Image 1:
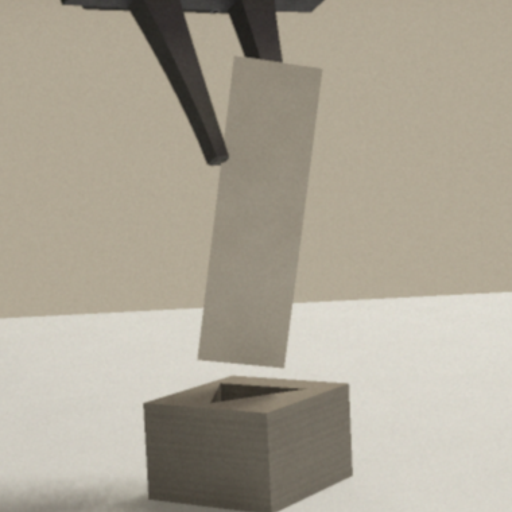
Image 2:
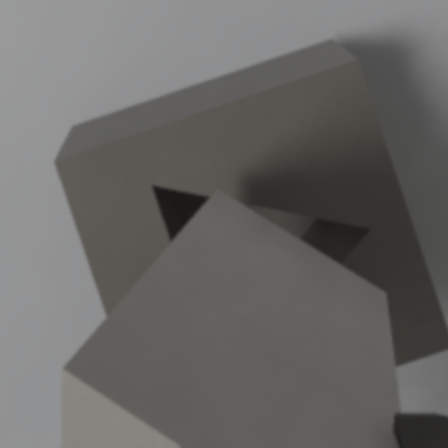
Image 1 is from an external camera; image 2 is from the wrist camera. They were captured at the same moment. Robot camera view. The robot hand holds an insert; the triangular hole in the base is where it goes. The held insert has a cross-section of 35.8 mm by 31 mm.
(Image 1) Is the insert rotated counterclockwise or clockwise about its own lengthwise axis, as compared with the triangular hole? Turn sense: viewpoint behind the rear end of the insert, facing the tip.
Clockwise
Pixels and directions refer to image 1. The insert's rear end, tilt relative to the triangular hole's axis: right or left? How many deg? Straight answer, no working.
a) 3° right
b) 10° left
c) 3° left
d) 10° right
d
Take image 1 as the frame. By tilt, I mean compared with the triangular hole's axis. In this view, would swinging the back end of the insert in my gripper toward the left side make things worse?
No
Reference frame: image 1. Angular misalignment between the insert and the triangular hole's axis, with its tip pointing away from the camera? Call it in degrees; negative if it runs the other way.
0
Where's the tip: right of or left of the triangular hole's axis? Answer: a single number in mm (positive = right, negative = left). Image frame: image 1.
-2.6
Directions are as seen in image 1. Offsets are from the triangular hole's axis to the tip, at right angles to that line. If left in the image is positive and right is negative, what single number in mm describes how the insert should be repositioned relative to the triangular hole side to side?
-2.6 mm
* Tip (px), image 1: [238, 360]
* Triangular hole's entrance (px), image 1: [245, 391]
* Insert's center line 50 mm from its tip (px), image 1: [253, 239]
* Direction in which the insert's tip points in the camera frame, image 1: [-0.13, 0.99, 0.08]
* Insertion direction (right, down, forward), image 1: [0.04, 0.99, 0.10]
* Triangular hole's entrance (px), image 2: [248, 270]
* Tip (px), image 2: [272, 288]
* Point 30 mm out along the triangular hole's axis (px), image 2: [258, 321]
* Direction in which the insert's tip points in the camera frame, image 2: [0.14, 0.09, 0.99]
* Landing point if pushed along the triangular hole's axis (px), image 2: [267, 266]
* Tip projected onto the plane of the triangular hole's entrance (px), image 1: [239, 393]
